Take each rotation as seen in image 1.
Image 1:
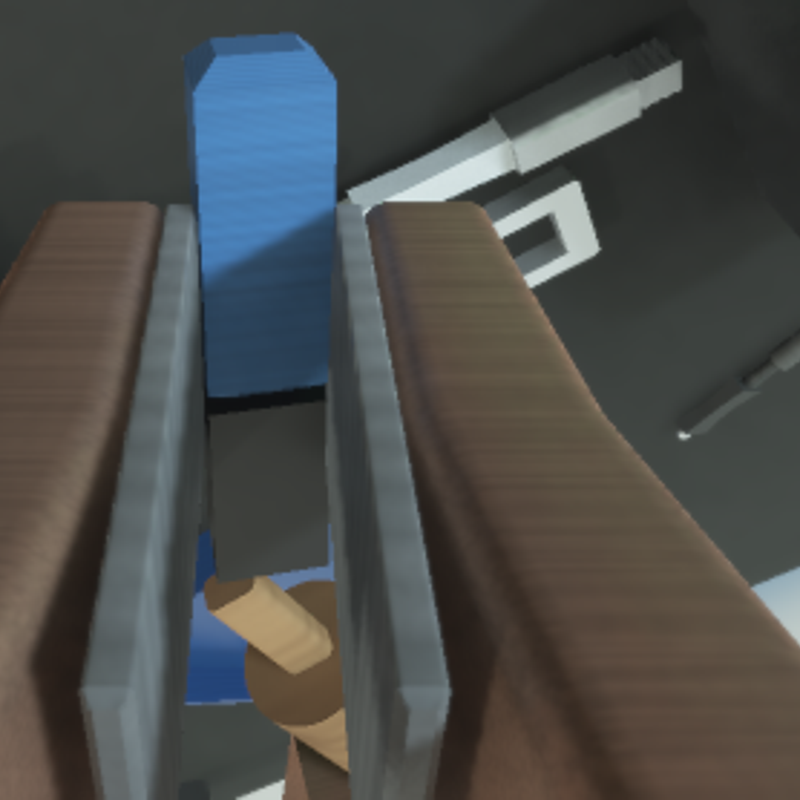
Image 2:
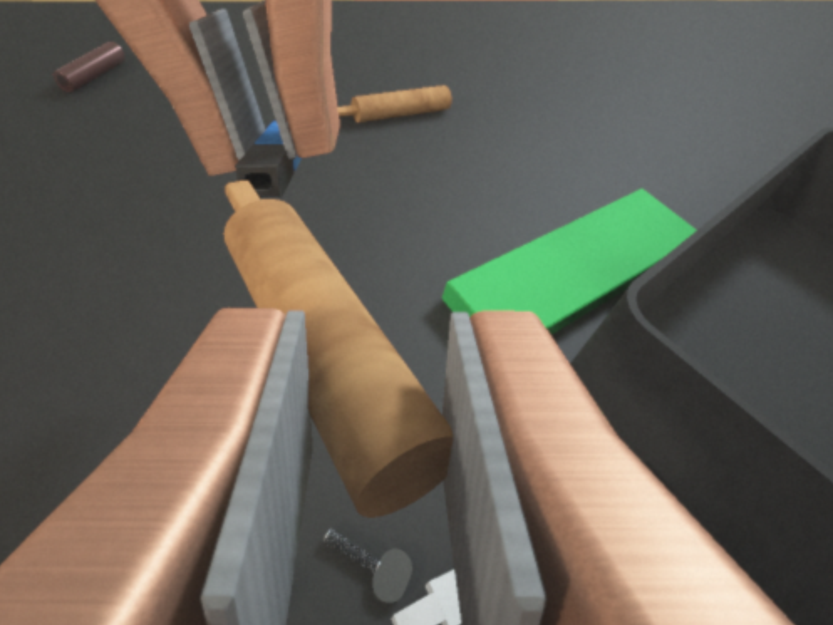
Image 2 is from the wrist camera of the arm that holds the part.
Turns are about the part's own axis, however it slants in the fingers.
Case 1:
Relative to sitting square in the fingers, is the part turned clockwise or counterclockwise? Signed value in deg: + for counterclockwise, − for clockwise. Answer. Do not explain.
+3
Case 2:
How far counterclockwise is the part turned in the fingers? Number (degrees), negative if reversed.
+3
